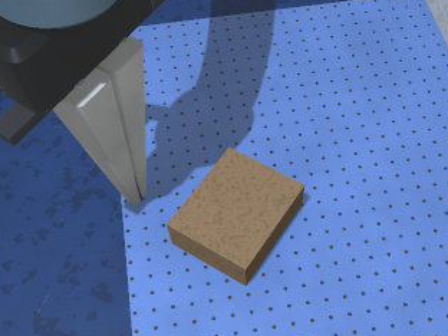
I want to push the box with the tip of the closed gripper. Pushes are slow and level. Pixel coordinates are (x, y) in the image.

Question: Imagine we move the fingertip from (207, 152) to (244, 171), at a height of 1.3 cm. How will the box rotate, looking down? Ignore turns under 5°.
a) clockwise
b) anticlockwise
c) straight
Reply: a
